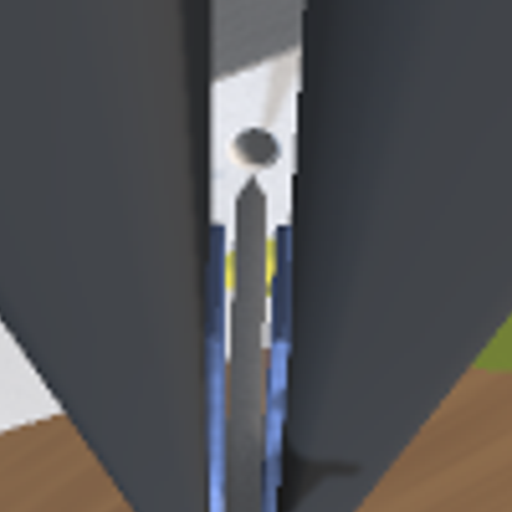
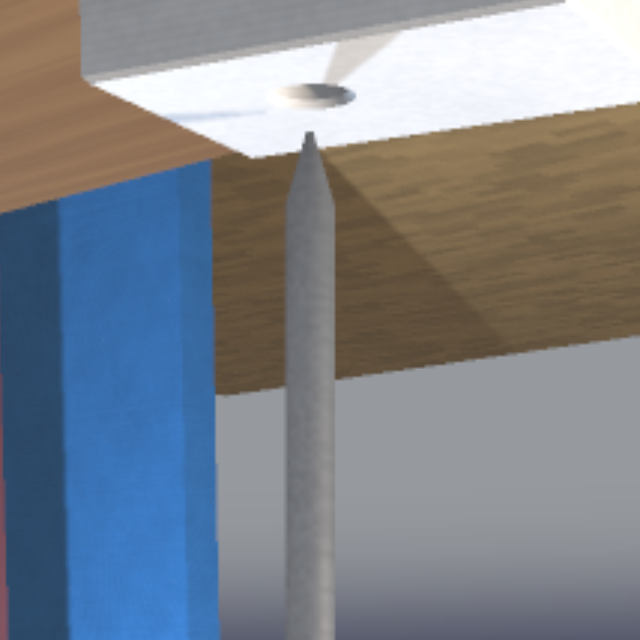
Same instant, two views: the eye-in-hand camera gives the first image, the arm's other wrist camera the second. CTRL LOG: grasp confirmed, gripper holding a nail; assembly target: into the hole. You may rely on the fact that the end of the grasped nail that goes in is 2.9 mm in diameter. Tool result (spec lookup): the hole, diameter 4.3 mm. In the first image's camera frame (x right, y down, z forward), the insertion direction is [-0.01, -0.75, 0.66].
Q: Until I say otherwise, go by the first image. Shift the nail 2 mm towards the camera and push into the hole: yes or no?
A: No. Swing the nail's tail end 5° away from the camera, pivoting on its tip. Then make that move, and guide it straight in.
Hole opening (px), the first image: [254, 149]
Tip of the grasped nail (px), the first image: [252, 177]
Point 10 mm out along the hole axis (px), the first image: [253, 214]
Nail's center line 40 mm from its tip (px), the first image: [243, 451]
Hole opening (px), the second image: [311, 96]
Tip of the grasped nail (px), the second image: [309, 132]
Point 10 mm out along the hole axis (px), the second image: [313, 273]
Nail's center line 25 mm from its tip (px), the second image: [309, 557]
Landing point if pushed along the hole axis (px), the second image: [309, 107]
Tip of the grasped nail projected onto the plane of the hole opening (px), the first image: [252, 168]
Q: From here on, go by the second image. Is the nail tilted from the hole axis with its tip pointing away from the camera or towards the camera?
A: Away
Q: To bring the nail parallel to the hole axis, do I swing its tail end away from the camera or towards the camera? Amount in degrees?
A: Away, 5°
